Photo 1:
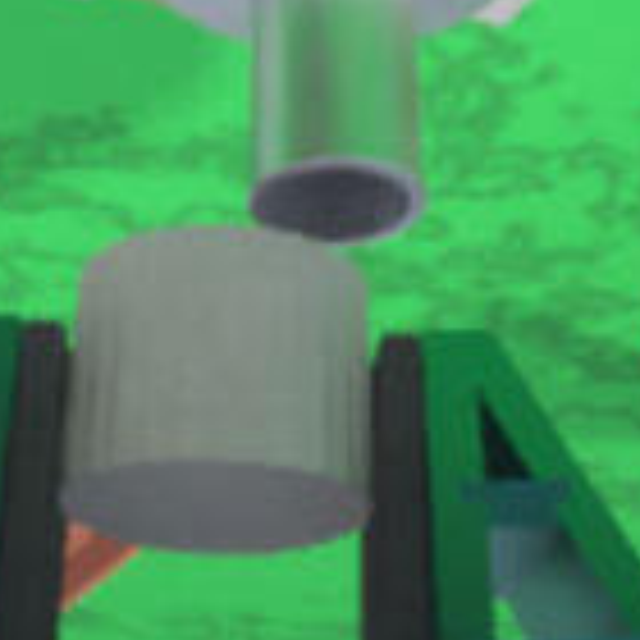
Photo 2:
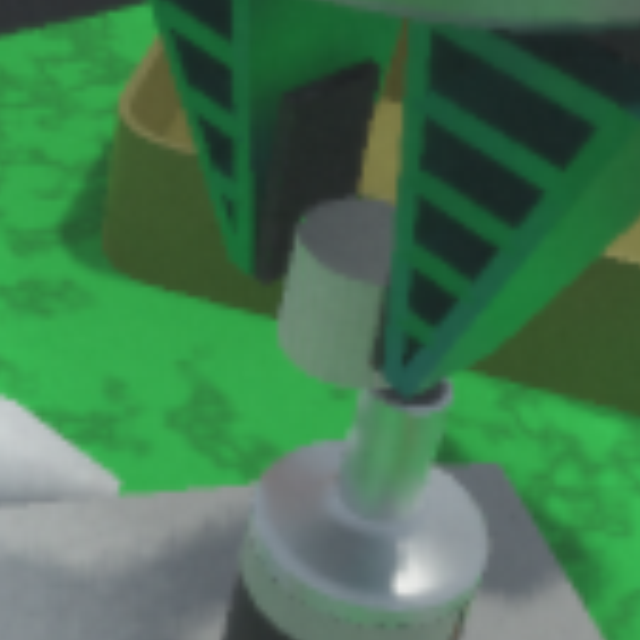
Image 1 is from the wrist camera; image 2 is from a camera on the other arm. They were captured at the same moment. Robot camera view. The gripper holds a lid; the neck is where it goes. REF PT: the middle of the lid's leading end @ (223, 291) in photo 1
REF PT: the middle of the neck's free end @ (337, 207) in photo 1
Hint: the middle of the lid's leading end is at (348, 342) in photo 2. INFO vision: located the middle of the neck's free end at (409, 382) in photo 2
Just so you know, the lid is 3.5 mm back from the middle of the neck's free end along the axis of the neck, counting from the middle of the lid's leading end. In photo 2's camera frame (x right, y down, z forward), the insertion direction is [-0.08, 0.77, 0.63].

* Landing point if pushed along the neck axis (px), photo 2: (343, 365)
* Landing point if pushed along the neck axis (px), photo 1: (225, 242)
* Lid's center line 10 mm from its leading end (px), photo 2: (365, 273)
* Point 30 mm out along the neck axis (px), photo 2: (470, 165)
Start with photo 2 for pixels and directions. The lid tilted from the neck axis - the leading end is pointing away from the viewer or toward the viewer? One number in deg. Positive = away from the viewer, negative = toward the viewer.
0
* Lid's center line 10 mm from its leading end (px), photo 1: (217, 441)
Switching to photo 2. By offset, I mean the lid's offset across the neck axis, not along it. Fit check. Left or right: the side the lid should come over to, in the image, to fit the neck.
Right
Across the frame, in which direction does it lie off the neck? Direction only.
left
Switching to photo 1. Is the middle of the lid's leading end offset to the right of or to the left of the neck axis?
Left
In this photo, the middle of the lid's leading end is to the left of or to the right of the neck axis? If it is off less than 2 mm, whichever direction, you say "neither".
Left
